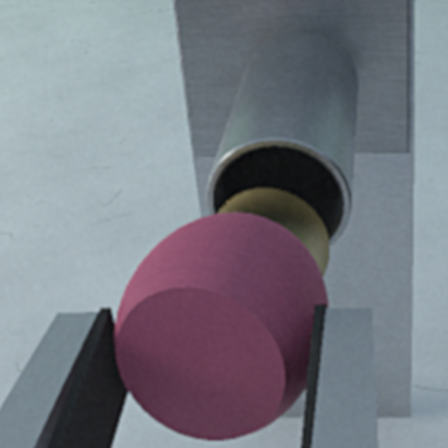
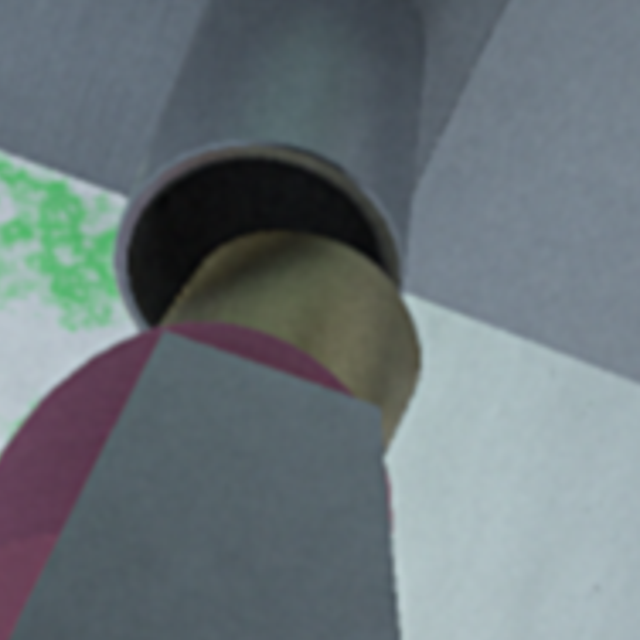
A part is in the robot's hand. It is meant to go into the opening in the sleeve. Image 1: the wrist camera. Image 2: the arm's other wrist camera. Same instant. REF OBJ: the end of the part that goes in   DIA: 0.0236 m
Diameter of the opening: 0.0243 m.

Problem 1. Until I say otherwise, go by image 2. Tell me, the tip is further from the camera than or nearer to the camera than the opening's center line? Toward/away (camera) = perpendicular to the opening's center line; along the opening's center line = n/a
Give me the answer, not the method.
Further
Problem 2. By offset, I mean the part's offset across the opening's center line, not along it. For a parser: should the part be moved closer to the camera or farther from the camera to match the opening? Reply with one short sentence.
It should be moved closer to the camera.
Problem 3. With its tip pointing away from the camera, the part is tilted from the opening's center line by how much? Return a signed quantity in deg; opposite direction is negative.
-4.3
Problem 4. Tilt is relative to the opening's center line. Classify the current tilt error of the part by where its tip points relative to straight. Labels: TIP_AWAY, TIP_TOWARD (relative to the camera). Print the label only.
TIP_TOWARD
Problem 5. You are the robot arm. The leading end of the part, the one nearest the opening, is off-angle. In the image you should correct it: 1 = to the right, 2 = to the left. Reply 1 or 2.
2
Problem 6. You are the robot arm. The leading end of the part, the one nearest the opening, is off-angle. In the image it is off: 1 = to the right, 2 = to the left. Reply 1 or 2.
1
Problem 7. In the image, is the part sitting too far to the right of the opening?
Yes
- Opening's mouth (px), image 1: x=278, y=204
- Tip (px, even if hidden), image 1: x=270, y=244
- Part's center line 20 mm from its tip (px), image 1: x=244, y=289
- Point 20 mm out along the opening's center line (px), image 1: x=266, y=264
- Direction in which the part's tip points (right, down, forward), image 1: [0.14, -0.44, 0.89]
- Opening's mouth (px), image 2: x=257, y=274
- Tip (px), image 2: x=305, y=334
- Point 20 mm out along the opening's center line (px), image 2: x=230, y=390
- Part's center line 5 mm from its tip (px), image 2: x=288, y=363
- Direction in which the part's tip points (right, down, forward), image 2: [0.25, -0.61, 0.75]
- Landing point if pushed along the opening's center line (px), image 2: x=310, y=307
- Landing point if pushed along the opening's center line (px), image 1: x=273, y=230
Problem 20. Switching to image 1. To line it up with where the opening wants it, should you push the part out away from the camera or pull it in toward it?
Pull in
